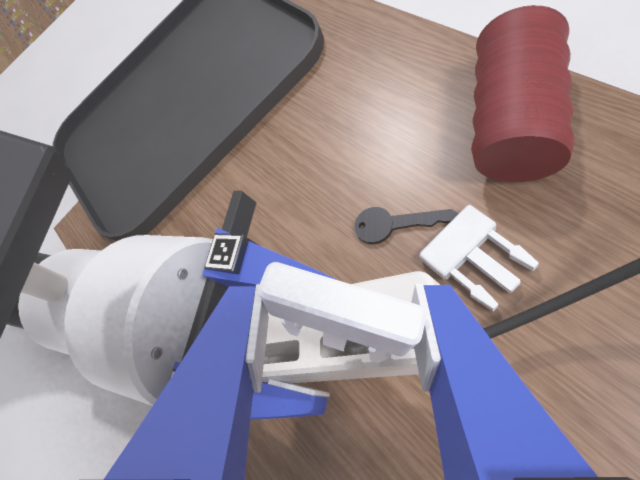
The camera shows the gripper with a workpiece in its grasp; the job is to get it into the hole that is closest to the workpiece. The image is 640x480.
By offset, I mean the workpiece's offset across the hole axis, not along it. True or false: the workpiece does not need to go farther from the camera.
True
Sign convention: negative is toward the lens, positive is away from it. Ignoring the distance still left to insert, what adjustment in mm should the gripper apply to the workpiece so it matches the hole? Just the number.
-4.3
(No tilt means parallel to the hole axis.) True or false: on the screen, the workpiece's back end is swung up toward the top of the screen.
True
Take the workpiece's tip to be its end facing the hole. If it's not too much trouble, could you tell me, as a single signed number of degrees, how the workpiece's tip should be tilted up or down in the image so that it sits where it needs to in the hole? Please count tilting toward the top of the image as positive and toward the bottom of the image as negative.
+11°
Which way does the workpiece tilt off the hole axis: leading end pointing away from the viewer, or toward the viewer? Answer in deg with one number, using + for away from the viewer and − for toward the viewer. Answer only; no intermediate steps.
30
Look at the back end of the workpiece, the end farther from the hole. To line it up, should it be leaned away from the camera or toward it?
Away
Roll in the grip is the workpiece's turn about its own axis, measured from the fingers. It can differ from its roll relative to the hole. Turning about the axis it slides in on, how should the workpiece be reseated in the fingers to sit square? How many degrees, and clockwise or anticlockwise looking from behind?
18 degrees anticlockwise
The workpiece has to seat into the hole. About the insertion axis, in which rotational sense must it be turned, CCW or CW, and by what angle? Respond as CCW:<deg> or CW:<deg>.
CCW:18
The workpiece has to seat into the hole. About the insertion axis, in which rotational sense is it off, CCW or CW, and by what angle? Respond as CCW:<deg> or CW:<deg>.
CW:18
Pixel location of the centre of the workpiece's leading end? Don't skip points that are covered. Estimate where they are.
(335, 339)
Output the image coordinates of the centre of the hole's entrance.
(364, 342)
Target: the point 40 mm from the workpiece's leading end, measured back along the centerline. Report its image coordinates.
(340, 303)
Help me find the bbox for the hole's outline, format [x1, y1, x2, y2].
[319, 323, 416, 358]
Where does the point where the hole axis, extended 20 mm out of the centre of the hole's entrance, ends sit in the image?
(332, 330)
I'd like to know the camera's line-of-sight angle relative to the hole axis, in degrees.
28°
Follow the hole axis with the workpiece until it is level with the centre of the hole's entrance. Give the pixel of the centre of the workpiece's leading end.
(351, 344)
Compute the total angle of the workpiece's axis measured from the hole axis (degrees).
32°
